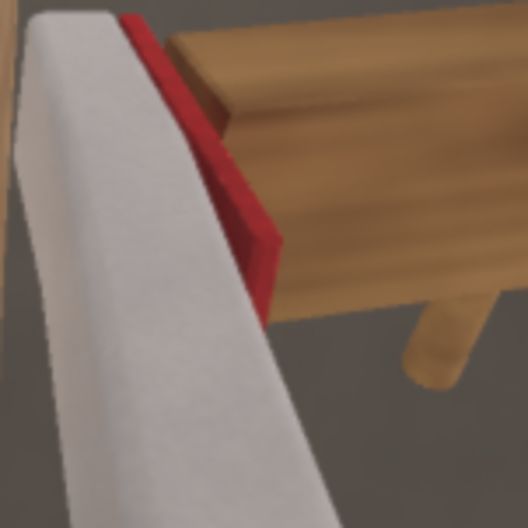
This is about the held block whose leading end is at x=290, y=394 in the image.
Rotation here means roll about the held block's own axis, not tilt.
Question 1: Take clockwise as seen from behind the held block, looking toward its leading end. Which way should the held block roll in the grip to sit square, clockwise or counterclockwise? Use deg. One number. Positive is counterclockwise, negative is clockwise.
-11.9
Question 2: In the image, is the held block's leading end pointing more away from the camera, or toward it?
Away
